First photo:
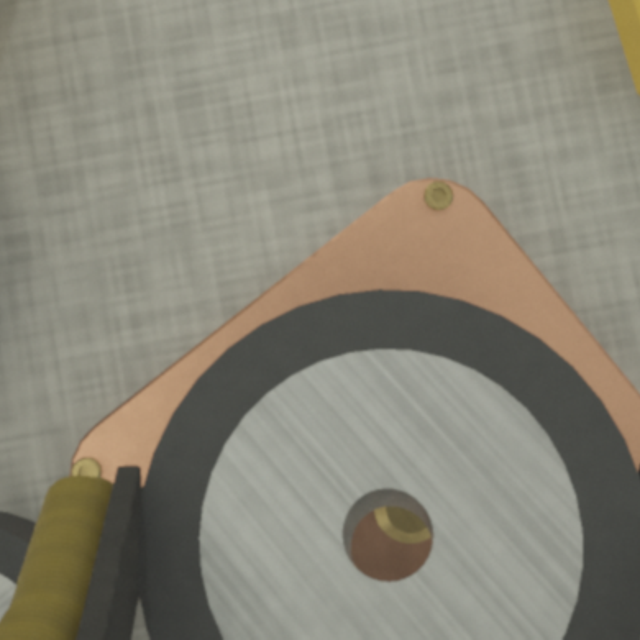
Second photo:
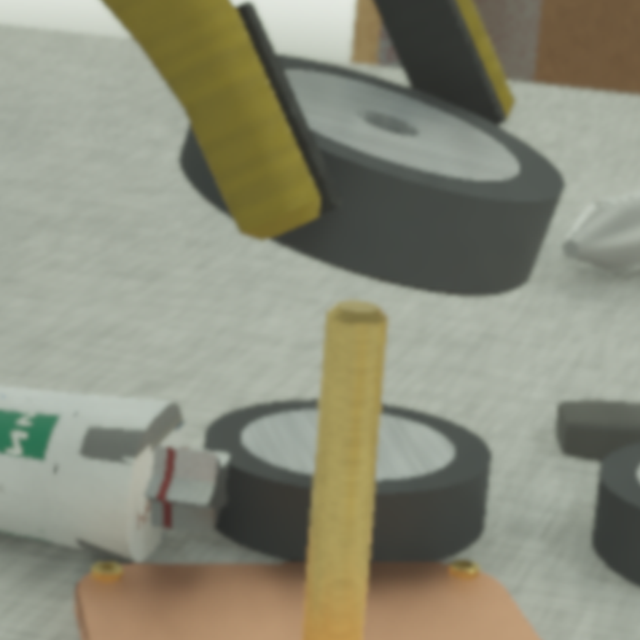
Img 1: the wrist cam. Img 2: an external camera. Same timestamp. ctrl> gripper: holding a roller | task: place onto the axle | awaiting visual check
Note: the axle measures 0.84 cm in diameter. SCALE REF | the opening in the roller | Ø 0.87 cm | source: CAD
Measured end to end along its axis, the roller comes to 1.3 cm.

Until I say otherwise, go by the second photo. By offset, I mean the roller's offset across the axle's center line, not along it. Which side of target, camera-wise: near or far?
Far.
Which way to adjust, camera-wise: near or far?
Near.
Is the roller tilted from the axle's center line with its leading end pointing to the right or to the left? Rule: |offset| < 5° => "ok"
left
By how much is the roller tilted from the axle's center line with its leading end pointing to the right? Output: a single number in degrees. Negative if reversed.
-14
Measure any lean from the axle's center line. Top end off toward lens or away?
toward
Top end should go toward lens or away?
away
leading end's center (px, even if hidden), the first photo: [391, 547]
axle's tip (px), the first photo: [410, 508]
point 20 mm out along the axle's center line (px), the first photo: [420, 535]
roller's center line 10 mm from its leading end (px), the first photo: [388, 538]
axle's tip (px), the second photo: [357, 305]
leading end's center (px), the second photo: [354, 217]
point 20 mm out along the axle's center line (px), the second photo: [369, 156]
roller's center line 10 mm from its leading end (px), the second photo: [378, 147]
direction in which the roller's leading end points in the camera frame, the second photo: [-0.30, 0.88, 0.37]
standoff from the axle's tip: 10.9 mm
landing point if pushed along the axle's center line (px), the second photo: [348, 298]
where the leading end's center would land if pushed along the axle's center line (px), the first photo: [388, 531]
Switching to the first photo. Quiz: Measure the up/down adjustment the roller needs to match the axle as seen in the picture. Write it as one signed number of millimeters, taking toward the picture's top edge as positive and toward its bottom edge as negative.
+2.7 mm
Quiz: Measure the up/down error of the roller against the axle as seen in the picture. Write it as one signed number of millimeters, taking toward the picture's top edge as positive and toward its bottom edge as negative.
-2.7 mm
